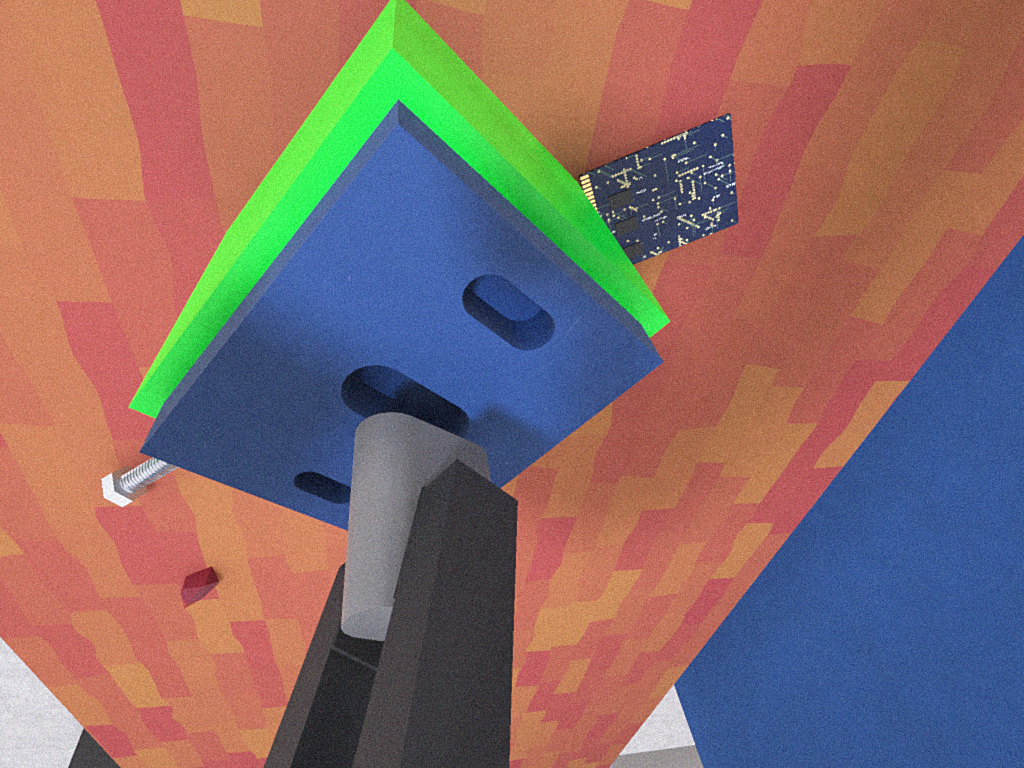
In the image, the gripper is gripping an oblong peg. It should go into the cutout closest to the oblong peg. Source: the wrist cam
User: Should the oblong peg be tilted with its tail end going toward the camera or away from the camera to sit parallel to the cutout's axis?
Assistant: Toward
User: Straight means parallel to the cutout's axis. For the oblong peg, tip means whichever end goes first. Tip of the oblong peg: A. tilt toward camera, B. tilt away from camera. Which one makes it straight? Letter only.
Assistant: B
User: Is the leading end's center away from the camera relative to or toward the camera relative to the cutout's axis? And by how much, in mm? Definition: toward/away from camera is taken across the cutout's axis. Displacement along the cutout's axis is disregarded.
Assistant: 3.2 mm away
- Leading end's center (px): (424, 447)
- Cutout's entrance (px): (408, 410)
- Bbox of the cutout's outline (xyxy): [340, 365, 469, 448]
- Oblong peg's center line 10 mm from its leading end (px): (425, 482)
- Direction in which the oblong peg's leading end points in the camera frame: [-0.13, -0.74, 0.66]
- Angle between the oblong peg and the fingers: 19°
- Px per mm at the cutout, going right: 3.9
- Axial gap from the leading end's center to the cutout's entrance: 10.7 mm
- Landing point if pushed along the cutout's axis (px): (423, 418)
